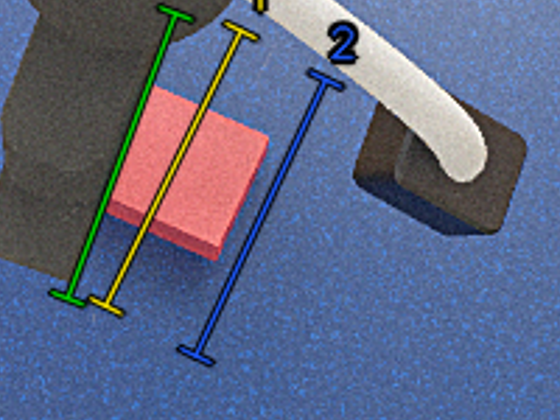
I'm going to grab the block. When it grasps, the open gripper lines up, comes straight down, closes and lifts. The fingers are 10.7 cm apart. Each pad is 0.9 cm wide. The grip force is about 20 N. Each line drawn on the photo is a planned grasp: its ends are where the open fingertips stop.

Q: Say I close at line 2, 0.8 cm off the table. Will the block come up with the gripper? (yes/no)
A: no
